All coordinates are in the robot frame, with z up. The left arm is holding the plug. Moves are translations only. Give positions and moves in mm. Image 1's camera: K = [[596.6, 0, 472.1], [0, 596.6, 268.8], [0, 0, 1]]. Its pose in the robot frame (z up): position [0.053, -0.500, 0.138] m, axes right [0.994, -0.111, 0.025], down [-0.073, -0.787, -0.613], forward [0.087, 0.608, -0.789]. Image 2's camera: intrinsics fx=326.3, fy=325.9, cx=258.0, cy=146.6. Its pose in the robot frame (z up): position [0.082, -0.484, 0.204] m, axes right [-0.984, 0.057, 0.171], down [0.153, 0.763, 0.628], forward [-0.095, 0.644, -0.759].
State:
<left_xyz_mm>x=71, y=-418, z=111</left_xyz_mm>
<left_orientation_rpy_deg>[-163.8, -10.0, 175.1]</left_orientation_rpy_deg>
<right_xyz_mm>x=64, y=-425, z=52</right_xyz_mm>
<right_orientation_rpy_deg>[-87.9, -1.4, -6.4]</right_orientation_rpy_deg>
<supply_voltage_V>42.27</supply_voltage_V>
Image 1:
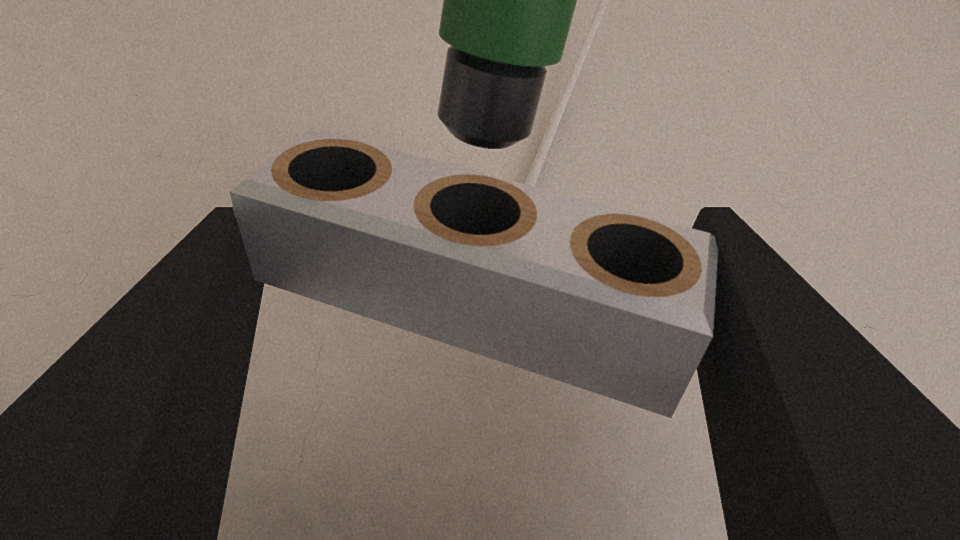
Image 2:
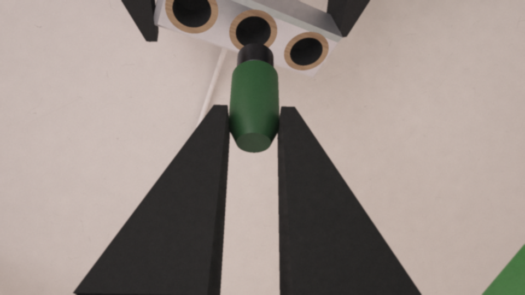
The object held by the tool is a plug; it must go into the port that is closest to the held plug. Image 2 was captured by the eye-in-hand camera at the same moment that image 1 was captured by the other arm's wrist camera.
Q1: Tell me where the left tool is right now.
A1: x=71, y=-418, z=111
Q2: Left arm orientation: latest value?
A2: [-163.8, -10.0, 175.1]
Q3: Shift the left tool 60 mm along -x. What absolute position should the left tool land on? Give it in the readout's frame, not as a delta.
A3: x=11, y=-418, z=111
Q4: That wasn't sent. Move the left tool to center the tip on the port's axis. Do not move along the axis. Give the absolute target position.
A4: x=71, y=-420, z=111
